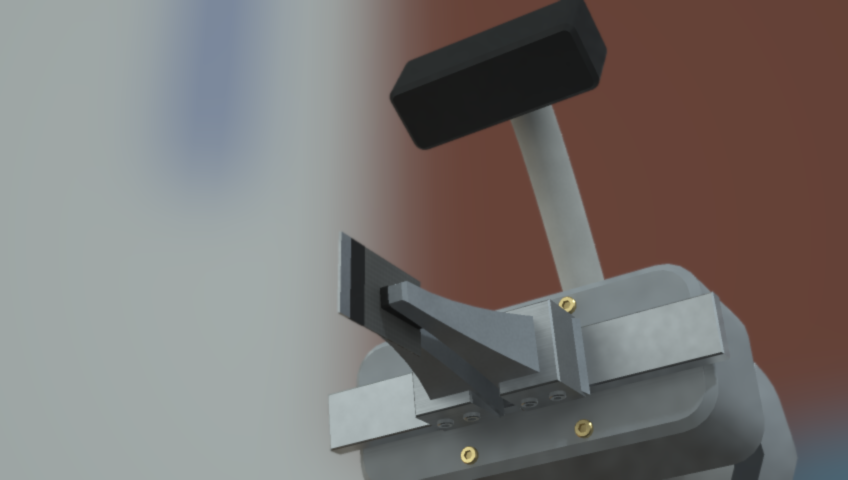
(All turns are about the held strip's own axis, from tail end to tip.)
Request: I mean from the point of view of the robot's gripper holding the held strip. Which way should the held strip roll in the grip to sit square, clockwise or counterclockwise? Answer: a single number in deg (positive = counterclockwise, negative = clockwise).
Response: -5
